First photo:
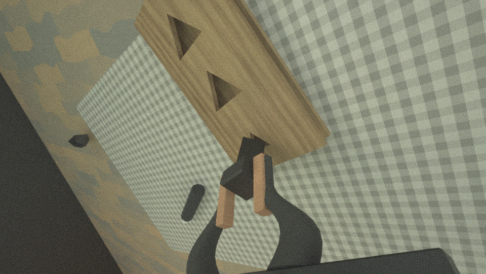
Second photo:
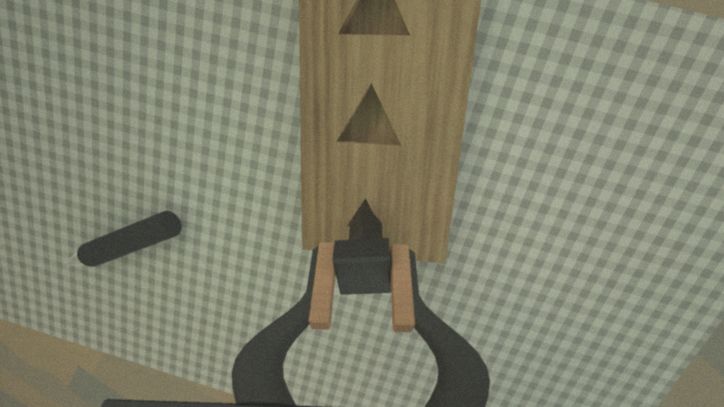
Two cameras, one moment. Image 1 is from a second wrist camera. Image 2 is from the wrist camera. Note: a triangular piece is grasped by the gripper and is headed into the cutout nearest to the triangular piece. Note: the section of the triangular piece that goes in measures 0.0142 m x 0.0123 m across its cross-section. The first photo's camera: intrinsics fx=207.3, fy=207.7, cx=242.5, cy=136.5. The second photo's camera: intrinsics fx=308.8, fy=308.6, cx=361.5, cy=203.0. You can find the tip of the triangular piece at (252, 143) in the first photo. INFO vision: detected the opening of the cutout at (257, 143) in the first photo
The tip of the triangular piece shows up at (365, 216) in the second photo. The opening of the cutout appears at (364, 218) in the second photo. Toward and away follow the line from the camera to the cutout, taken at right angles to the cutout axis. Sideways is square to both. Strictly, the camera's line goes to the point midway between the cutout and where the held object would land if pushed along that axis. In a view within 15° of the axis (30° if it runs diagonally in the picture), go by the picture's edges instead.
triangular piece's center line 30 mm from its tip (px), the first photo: (245, 182)
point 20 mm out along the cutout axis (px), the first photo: (242, 159)
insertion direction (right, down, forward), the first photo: [0.48, -0.43, 0.76]
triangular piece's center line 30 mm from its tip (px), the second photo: (363, 271)
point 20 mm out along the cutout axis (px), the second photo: (358, 234)
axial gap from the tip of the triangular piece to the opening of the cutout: 5.0 mm
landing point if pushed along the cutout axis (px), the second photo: (366, 212)
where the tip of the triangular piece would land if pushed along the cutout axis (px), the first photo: (256, 140)
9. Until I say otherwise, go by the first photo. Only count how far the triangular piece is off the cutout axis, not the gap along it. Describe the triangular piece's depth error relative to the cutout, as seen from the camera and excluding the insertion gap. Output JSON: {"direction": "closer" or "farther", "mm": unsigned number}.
{"direction": "closer", "mm": 1.3}
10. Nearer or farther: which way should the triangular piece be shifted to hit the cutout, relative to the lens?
Farther
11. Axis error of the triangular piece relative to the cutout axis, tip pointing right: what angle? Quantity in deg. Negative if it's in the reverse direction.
-21.8
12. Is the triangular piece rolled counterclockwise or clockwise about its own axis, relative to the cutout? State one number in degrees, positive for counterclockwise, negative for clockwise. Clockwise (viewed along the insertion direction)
6.2
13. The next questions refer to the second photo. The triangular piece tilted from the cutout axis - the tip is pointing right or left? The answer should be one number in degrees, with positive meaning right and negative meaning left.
-12.3
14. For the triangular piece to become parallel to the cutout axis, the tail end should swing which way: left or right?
left
